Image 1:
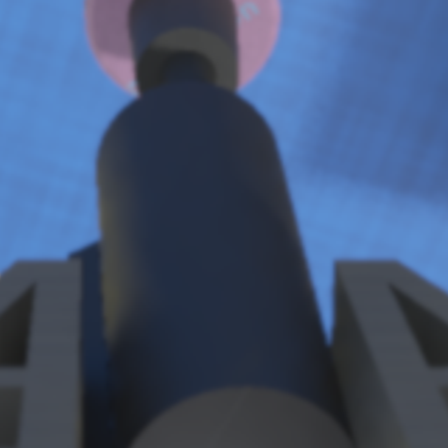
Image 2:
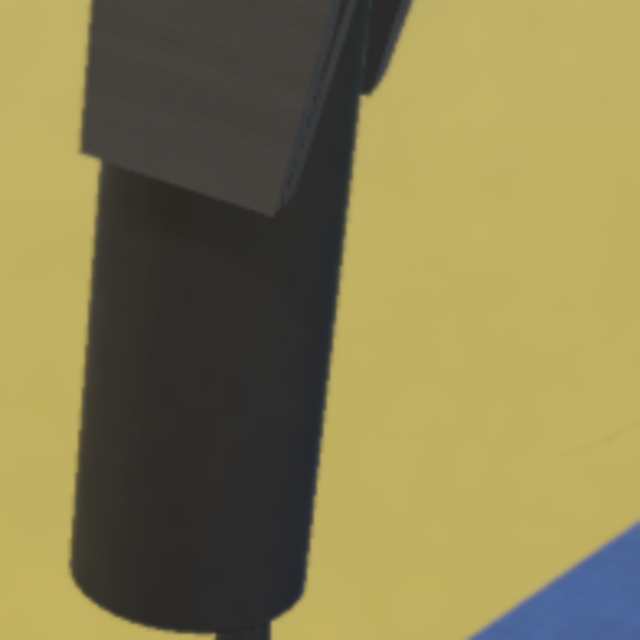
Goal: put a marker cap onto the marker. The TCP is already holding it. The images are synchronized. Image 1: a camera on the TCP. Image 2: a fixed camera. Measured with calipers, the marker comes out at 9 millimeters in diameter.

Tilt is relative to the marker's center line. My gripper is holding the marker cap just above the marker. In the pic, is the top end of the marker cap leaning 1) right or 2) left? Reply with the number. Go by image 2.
1

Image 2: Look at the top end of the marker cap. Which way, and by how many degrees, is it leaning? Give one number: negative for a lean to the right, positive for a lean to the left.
-2°

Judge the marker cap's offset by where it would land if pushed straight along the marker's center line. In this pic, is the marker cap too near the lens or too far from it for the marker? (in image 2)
Too far

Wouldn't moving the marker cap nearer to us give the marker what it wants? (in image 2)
Yes

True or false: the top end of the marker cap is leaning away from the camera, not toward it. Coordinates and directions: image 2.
False

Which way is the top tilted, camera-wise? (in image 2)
Toward the camera.

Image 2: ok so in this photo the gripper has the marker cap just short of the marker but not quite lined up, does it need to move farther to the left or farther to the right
farther to the right

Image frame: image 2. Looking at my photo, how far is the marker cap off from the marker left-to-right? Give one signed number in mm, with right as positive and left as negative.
-3.5 mm

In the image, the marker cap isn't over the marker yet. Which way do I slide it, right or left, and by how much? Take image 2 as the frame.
Right, 3.5 mm
